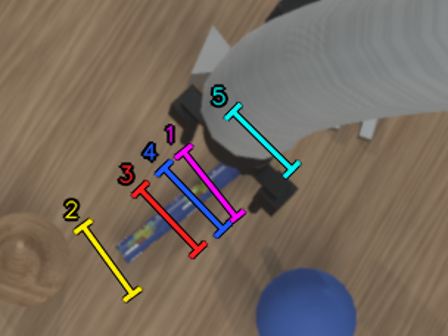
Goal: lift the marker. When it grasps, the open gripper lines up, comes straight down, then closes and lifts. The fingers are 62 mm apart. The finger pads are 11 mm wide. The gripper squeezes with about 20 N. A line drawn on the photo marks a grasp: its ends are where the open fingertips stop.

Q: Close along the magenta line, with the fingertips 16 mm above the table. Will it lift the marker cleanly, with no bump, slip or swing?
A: No.
